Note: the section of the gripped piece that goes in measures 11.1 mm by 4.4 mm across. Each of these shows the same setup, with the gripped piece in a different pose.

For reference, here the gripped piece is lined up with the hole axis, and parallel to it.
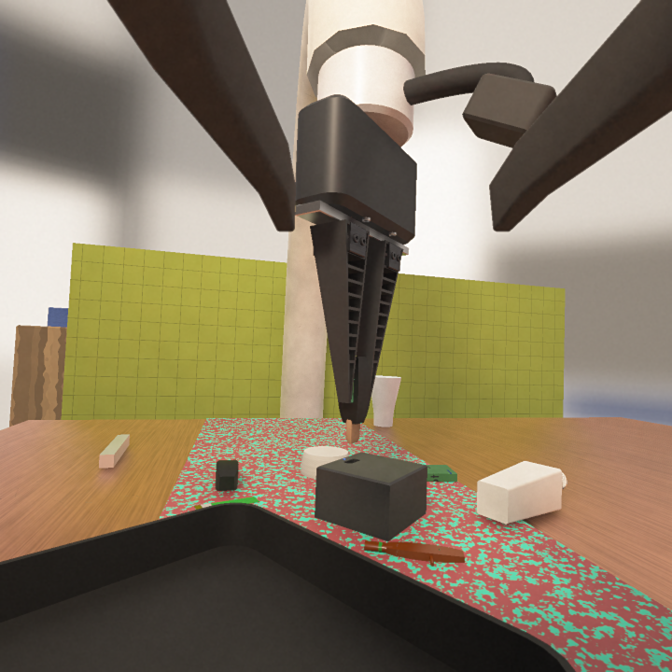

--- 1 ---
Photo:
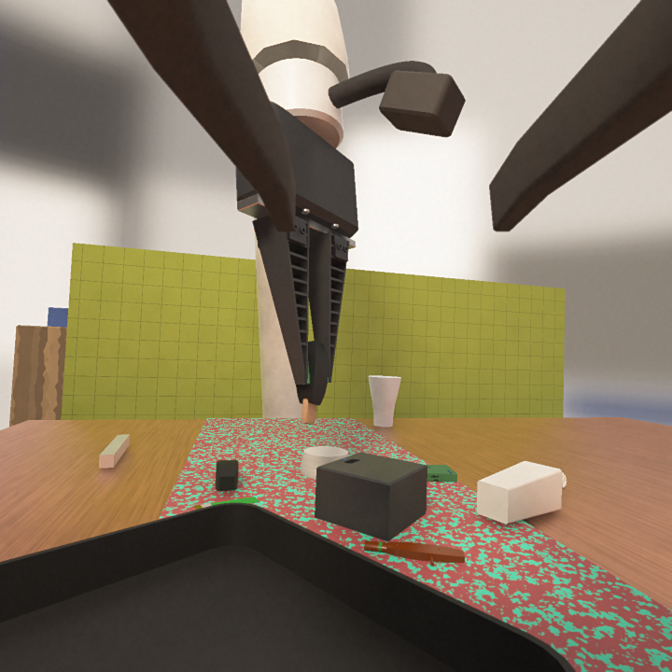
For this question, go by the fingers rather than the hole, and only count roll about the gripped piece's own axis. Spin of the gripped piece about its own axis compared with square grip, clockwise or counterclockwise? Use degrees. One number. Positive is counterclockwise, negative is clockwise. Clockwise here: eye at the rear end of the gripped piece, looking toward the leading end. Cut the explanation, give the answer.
1
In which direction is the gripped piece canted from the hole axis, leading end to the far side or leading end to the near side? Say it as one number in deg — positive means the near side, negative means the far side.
18
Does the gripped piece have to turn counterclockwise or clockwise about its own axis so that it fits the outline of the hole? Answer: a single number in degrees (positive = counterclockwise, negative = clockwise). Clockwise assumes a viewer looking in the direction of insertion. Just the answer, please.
-1
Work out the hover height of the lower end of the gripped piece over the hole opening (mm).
22.2 mm

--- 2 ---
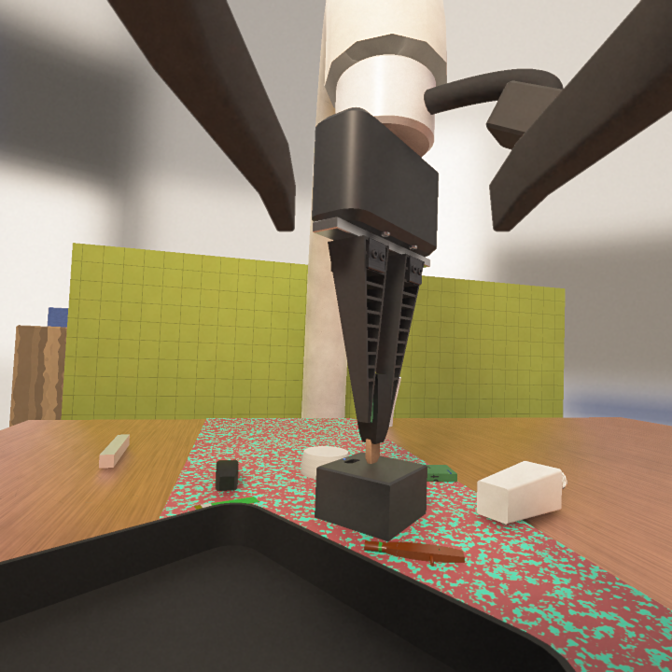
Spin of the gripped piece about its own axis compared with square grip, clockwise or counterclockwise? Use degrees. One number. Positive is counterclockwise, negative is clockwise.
0
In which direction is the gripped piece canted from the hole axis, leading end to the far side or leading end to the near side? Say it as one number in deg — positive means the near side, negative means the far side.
0
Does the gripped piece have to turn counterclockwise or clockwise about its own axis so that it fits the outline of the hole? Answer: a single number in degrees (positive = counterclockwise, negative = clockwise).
3
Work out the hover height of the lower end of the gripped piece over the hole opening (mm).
1.3 mm

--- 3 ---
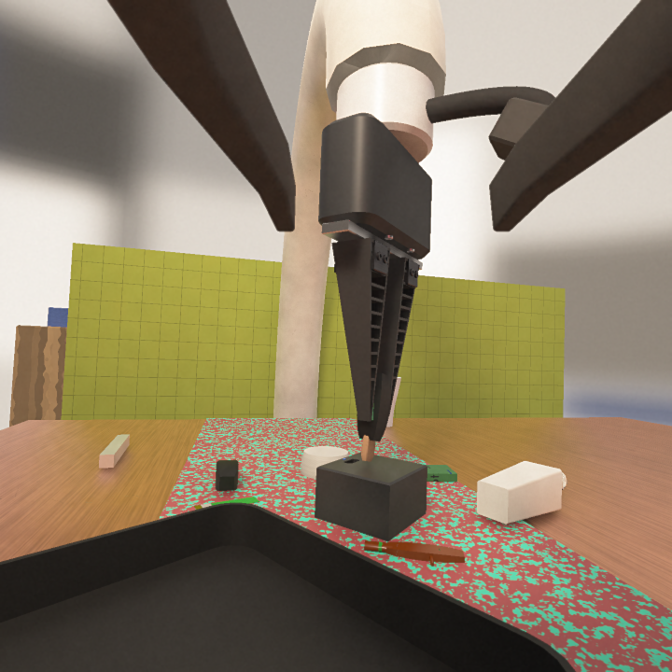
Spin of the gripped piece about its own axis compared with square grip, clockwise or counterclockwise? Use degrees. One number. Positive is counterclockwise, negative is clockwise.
0
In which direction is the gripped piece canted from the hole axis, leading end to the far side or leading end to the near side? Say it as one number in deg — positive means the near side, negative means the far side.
12
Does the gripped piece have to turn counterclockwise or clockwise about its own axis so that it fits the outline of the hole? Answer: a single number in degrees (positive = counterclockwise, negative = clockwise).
-3
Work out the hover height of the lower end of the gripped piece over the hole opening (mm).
2.1 mm

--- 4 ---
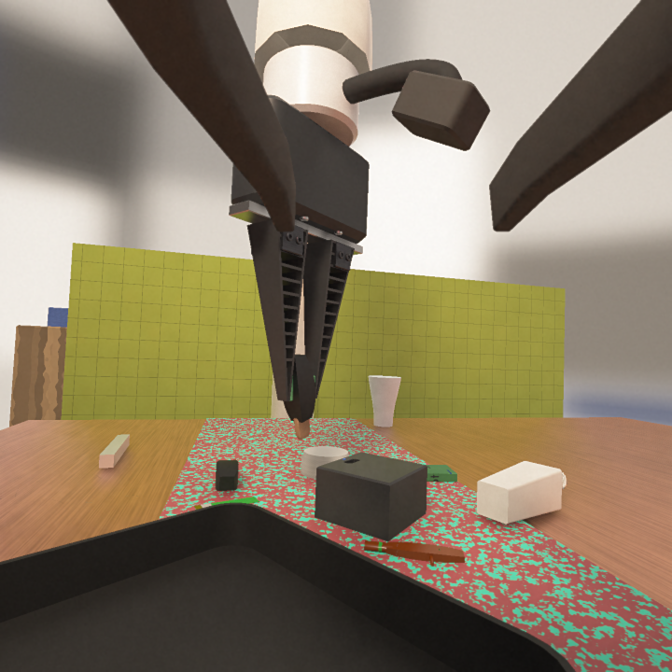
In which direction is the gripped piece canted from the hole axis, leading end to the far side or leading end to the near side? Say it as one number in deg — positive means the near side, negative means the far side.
-11
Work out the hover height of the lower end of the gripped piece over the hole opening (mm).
12.0 mm

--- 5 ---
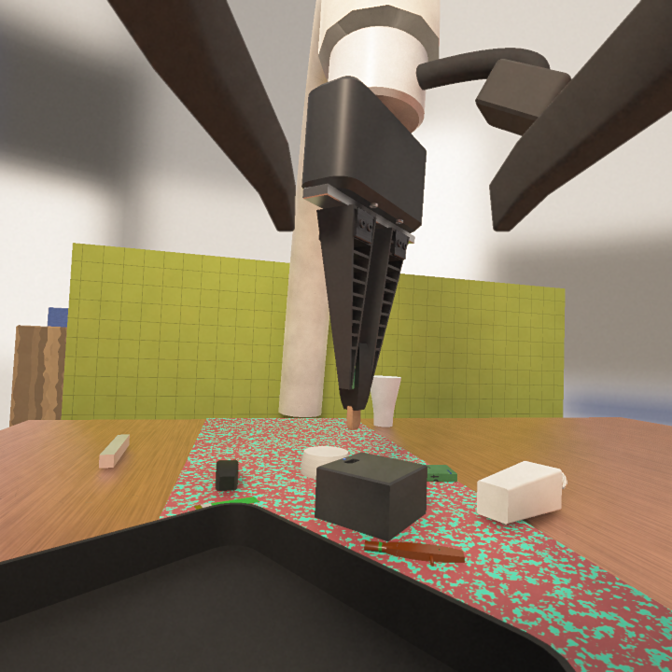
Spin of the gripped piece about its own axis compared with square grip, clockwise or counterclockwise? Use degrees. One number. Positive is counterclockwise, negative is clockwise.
0
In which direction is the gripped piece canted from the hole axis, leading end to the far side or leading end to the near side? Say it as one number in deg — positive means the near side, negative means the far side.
0
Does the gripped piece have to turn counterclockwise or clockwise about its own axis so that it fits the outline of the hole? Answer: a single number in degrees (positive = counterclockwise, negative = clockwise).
0
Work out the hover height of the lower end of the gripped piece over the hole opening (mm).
20.2 mm

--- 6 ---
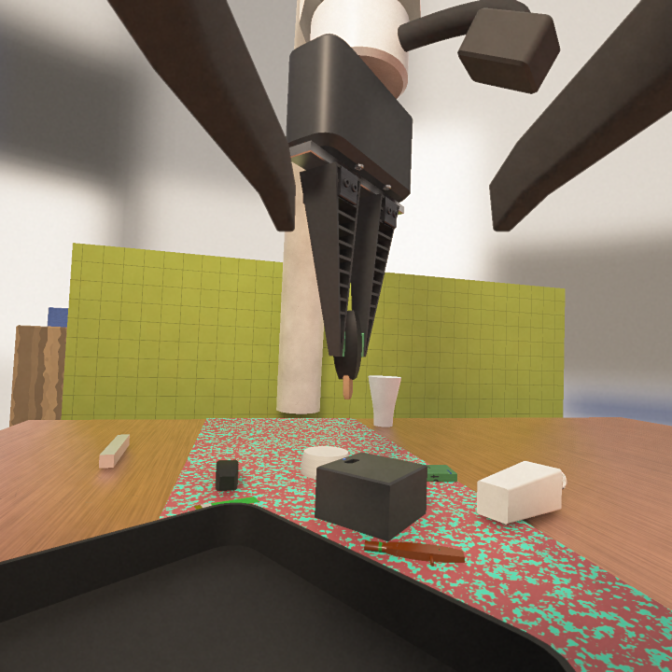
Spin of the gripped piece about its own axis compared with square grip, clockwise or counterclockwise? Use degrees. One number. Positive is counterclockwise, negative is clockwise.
21
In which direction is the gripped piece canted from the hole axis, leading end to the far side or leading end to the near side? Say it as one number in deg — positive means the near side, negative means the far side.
-4
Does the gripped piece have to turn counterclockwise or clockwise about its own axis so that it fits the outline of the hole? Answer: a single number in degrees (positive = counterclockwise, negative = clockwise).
-21
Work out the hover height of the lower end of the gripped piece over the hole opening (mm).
40.1 mm

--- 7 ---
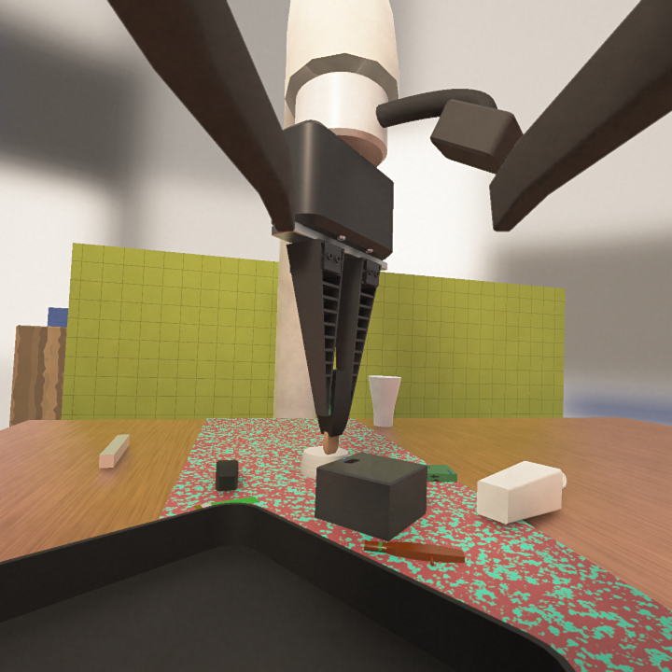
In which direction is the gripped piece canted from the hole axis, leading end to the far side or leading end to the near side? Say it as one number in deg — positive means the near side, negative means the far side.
-4
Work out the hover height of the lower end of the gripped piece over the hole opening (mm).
2.2 mm
